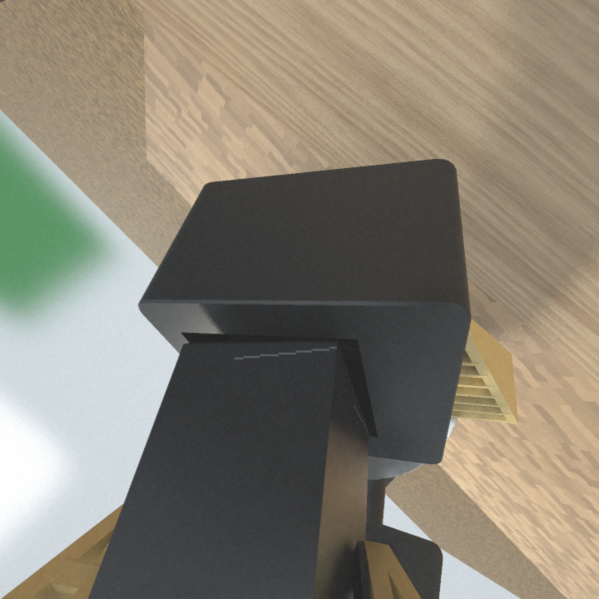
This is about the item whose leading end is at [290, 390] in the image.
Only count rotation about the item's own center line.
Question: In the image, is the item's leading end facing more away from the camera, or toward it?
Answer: away
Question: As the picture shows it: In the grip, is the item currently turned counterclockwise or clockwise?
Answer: counterclockwise
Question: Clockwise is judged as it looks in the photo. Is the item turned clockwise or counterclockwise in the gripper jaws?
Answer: counterclockwise
